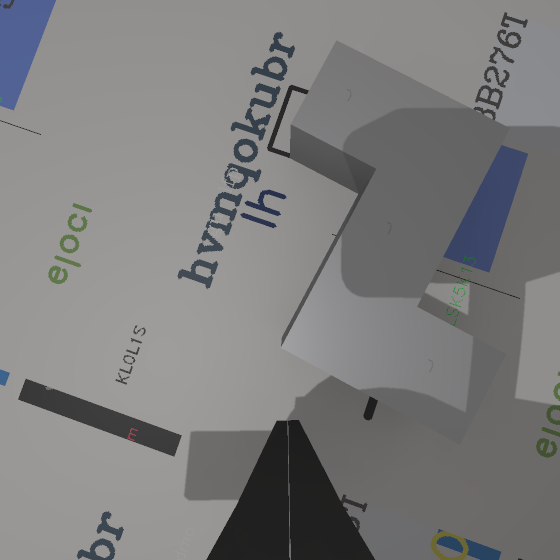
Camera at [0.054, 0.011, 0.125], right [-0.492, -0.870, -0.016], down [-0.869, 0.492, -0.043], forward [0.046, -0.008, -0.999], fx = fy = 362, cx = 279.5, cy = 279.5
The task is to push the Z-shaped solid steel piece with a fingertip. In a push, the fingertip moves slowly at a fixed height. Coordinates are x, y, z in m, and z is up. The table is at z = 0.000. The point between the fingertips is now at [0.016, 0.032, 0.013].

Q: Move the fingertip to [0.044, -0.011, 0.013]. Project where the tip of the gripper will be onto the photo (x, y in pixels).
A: [365, 291]

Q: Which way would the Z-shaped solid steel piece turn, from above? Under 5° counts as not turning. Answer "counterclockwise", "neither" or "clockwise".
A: neither

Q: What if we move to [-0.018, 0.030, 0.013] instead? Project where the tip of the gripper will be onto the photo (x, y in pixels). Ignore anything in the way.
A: [349, 536]

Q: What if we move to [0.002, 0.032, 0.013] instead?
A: [309, 480]

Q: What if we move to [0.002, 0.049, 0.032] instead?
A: [255, 554]
